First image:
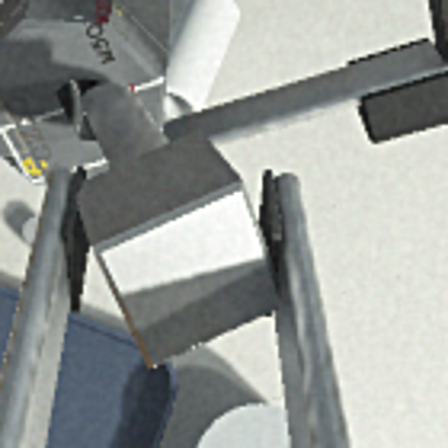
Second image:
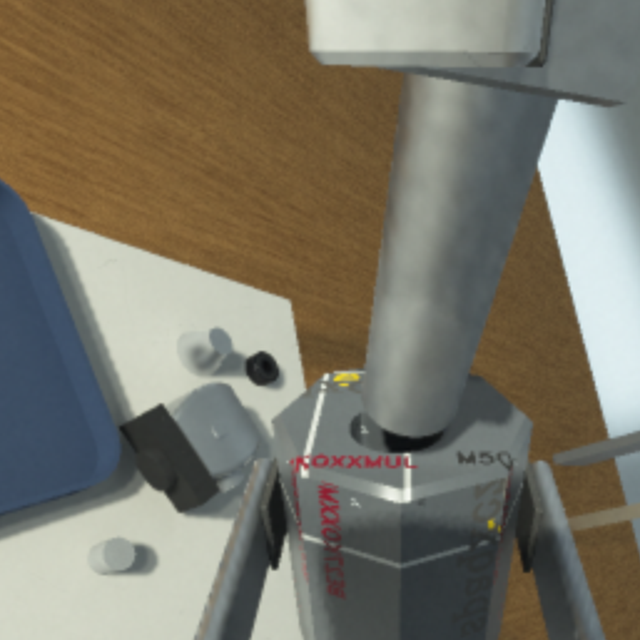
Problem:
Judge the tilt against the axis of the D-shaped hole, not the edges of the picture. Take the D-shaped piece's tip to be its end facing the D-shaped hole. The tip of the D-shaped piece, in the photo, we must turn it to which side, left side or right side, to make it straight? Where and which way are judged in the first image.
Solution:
right
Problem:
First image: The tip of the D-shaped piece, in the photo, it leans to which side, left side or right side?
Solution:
left
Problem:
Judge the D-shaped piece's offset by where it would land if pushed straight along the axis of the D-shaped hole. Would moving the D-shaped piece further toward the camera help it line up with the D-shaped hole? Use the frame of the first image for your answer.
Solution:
No
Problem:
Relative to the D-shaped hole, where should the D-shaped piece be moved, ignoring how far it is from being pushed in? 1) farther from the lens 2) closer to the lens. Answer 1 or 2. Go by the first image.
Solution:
1
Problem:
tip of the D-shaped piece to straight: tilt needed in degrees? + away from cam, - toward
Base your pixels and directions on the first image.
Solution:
-16.6°
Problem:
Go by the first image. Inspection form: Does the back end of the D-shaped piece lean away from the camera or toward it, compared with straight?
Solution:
The back end leans 16.6° toward the camera.
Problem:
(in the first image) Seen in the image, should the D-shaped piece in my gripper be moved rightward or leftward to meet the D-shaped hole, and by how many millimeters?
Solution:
Leftward, 5.3 mm
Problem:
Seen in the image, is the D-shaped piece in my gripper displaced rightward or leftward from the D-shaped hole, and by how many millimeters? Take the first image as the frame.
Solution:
Rightward, 5.3 mm
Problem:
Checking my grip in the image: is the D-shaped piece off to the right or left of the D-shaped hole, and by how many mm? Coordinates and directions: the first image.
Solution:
Right, 5.3 mm
